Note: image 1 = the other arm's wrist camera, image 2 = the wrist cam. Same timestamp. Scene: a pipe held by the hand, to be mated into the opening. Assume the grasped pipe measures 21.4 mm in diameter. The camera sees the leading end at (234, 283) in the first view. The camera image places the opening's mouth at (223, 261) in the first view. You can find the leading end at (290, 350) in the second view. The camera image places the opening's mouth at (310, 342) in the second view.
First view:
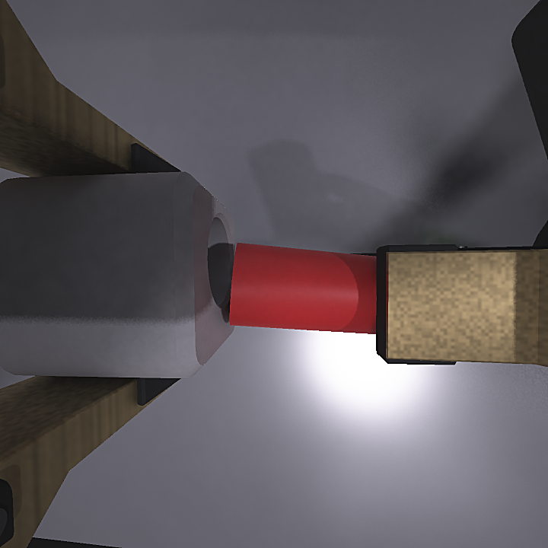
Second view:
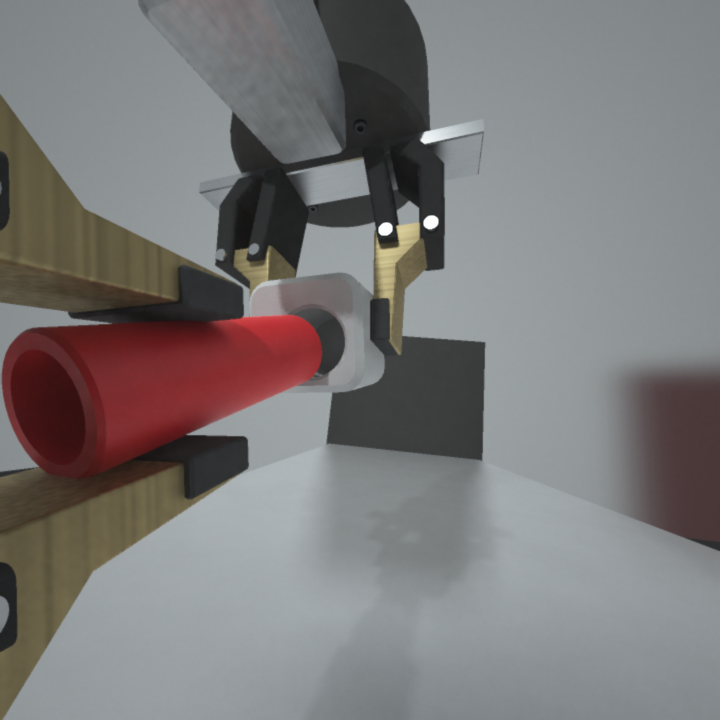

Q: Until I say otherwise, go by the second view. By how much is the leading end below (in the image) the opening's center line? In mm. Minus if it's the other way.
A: 3.1
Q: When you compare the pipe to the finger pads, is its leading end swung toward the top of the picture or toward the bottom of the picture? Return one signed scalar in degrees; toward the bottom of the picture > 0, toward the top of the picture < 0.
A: -9
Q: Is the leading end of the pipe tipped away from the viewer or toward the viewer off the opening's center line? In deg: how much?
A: Toward, 4°
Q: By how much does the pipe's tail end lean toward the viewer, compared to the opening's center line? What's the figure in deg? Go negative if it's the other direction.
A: -4
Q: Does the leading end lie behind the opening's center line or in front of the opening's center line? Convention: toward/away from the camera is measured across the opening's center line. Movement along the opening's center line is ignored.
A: Behind
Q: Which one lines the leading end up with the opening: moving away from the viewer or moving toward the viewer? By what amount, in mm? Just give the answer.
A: Toward, 5.4 mm
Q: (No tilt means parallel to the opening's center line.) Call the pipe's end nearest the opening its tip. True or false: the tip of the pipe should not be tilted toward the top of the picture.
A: True
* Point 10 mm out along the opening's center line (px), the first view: (263, 260)
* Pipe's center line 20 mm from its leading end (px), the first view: (309, 289)
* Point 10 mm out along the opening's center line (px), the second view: (295, 340)
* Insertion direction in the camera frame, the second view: [0.26, 0.01, 0.97]
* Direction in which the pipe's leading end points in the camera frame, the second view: [0.34, -0.16, 0.93]
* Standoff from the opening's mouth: 2.2 mm
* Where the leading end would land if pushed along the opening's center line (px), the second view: (293, 350)
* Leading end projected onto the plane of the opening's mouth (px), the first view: (226, 283)
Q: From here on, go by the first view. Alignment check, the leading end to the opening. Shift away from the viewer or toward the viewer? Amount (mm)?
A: Toward, 2.3 mm
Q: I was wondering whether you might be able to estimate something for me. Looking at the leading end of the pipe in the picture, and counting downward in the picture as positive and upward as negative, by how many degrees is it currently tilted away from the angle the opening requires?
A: -6°
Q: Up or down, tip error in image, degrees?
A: Up 6°
